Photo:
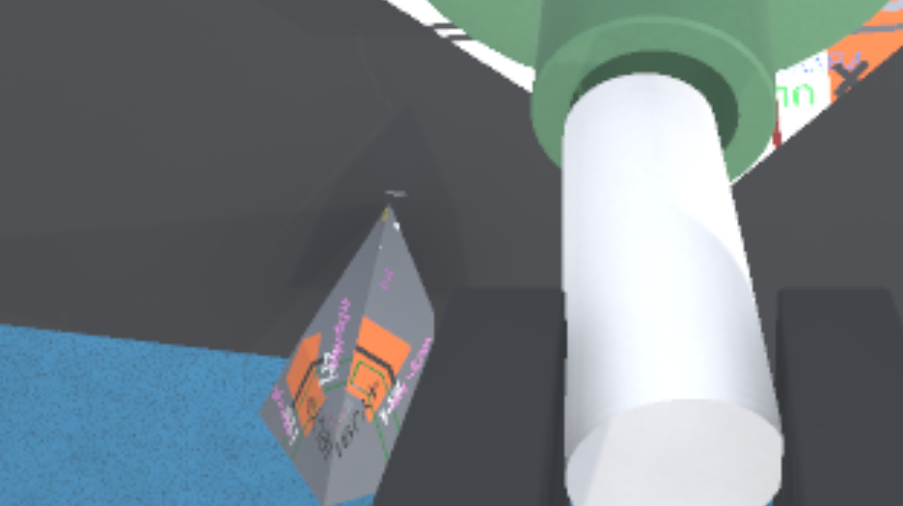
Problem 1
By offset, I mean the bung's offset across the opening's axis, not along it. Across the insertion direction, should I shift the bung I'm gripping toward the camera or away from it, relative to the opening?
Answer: I should shift it toward the camera.
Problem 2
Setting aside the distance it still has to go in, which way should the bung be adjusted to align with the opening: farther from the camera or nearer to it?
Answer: Nearer
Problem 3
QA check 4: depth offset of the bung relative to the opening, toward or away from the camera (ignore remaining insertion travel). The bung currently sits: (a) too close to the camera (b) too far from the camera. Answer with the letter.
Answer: b
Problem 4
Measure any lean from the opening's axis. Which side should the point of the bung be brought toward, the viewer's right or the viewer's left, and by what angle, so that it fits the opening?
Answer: The viewer's right, 5°
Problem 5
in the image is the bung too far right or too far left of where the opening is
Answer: too far left
